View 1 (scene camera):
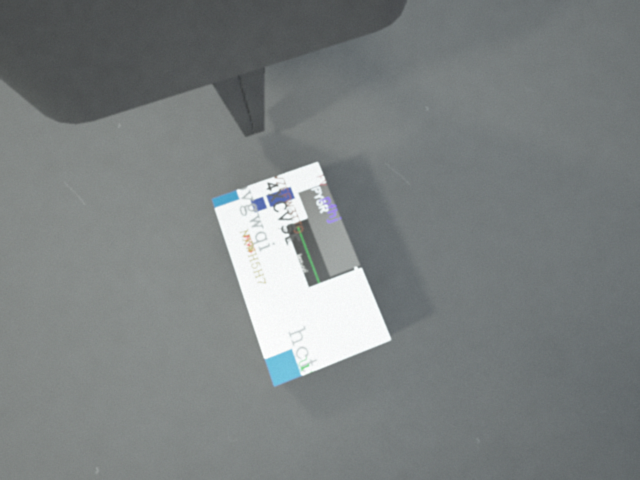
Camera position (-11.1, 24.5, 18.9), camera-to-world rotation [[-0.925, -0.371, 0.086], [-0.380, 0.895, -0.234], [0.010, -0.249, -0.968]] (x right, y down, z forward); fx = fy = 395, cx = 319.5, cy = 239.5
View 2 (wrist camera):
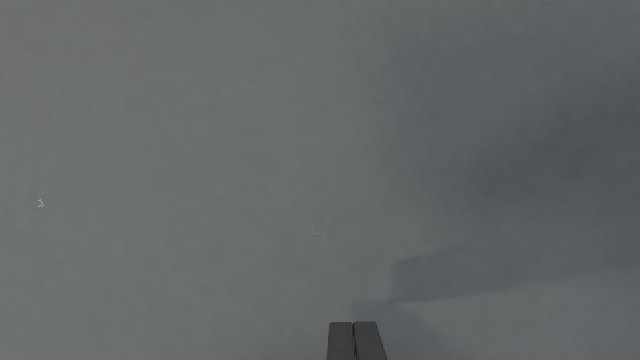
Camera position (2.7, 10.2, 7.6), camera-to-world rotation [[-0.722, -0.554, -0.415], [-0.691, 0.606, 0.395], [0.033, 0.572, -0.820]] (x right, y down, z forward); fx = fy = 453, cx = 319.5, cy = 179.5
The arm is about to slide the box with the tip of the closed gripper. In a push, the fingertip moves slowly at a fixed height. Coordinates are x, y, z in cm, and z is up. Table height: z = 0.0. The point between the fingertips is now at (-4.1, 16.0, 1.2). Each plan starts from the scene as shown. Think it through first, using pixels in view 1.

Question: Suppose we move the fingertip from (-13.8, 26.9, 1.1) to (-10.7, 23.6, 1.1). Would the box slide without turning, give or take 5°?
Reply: Center of mass: (298, 270)
Path: (354, 419) to (315, 316)
The line of the push goes through the center of mass.
That leaves almost no lever to turn it.
Answer: Yes

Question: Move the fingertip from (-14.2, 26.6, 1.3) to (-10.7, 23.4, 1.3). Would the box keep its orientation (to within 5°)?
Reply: Center of mass: (298, 270)
Path: (365, 418) to (317, 312)
The line of the push goes through the center of mass.
That leaves almost no lever to turn it.
Answer: Yes

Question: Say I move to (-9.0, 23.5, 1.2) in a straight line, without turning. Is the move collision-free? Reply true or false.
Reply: Path of the gripper's tip: (250, 122) to (280, 300)
Height above the table: 1.2 cm to 1.2 cm
After 3.0 cm, a finger hits the box at (273, 178).
Answer: false

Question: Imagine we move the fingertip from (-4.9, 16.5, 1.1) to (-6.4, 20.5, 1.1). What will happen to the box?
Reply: Center of mass: (298, 270)
Path: (262, 137) to (256, 220)
Looking along the push, its line passes 2.1 cm right of the center of mass.
Pushing on the right turns it counterclockwise.
Answer: It slides, and turns counterclockwise by about 10° (seen from above).

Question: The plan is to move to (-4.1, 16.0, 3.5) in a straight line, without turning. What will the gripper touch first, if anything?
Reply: Path of the gripper's tip: (250, 122) to (242, 95)
Height above the table: 1.2 cm to 3.5 cm
Nothing is in the way.
Answer: Nothing

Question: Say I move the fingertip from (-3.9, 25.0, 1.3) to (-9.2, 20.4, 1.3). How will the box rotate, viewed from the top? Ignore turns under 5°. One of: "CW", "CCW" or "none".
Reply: Center of mass: (298, 270)
Path: (160, 287) to (310, 237)
Looking along the push, its line passes 1.2 cm left of the center of mass.
Pushing on the left turns it clockwise.
Answer: CW

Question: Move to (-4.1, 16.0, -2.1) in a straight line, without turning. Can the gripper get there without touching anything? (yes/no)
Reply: Path of the gripper's tip: (250, 122) to (259, 153)
Height above the table: 1.2 cm to -2.1 cm
After 1.3 cm, a finger hits the table at (251, 127).
Answer: no

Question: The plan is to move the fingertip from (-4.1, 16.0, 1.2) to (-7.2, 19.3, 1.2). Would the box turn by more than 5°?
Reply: Center of mass: (298, 270)
Path: (250, 122) to (280, 202)
Looking along the push, its line passes 0.3 cm left of the center of mass.
That leaves almost no lever to turn it.
Answer: No.
